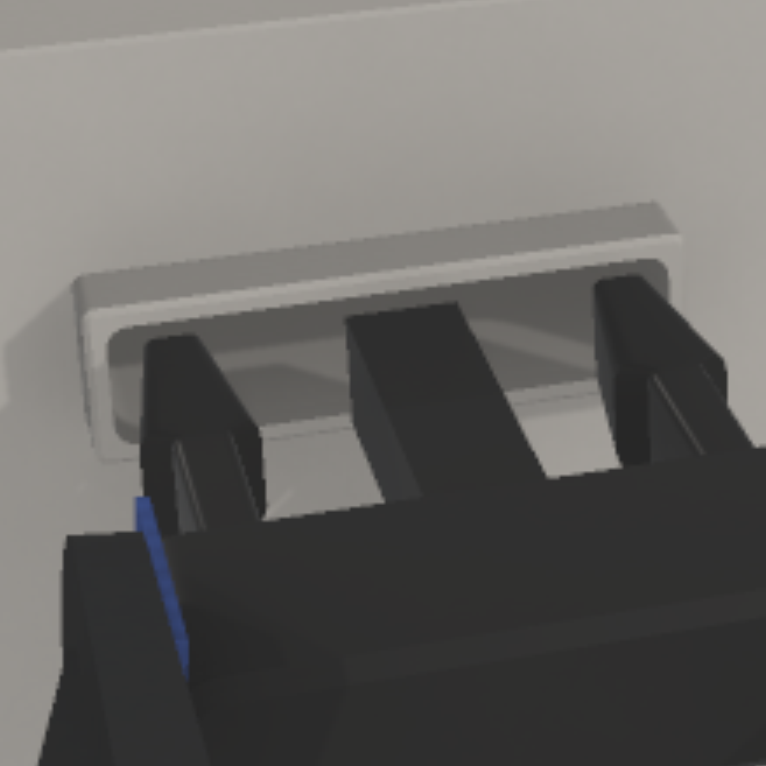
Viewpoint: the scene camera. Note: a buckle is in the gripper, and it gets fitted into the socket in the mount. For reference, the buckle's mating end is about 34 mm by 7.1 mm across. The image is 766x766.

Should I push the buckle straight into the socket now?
Yes. It's lined up and straight, so push it straight in.
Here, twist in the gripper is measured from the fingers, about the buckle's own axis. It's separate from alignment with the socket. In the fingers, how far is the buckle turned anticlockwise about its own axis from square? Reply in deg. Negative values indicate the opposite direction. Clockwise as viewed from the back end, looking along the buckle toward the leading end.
6
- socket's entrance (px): (396, 349)
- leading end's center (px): (403, 359)
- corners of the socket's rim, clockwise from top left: (104, 330), (668, 255), (672, 368), (116, 447)
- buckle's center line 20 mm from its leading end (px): (469, 503)
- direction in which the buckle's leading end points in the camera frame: [-0.30, -0.34, 0.89]
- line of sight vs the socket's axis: 26°
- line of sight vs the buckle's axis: 26°
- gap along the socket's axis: 2 mm
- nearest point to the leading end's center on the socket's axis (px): (403, 363)
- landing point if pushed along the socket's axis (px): (396, 345)
